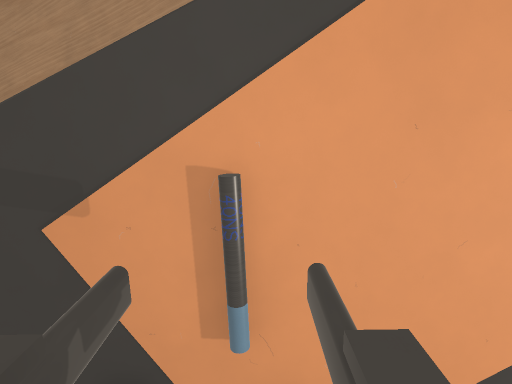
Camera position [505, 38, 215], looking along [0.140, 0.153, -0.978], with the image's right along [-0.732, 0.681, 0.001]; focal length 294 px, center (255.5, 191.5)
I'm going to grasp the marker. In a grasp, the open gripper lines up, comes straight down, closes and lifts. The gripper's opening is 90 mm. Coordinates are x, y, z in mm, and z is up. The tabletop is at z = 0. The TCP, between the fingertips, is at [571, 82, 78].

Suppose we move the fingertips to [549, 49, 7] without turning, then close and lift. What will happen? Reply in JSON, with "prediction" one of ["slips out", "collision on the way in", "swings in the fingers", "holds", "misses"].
{"prediction": "holds"}

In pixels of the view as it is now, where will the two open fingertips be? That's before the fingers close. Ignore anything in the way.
[158, 184] and [283, 182]

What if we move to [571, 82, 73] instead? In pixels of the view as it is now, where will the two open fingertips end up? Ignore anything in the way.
[134, 281] and [305, 278]

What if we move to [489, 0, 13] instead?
[162, 69] and [302, 67]

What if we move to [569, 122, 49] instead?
[200, 302] and [344, 300]

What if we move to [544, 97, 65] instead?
[194, 261] and [359, 258]
